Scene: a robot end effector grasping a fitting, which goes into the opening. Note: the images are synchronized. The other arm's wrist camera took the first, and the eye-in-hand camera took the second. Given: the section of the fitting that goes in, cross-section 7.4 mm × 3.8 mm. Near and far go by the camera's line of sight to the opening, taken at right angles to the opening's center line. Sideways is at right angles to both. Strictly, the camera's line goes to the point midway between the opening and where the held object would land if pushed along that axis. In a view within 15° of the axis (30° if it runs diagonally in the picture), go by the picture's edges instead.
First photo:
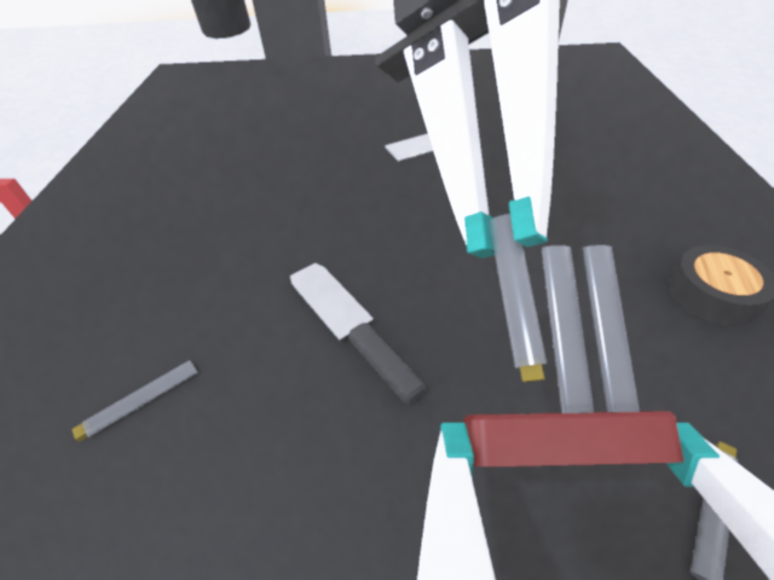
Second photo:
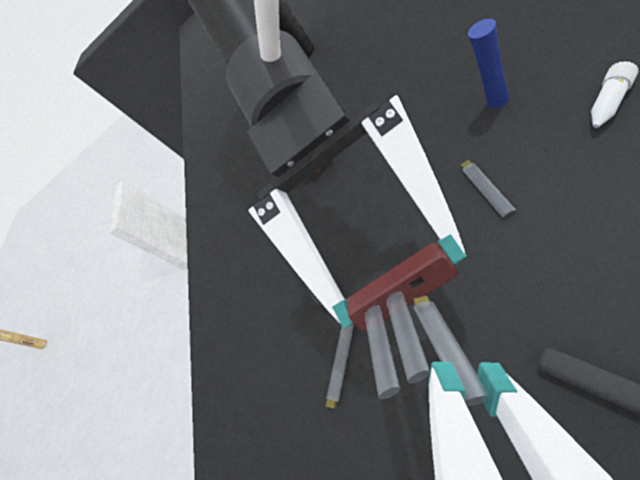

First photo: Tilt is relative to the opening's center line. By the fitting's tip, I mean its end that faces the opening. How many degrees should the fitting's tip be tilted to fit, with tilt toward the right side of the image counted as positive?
-5°
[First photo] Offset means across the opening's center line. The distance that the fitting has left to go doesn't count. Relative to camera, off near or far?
Far
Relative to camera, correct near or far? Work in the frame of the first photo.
Near
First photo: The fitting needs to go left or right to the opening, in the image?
Left
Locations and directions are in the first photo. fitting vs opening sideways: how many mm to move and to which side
1.7 mm, left
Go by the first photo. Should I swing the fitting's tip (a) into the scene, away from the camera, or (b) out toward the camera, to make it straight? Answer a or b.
a
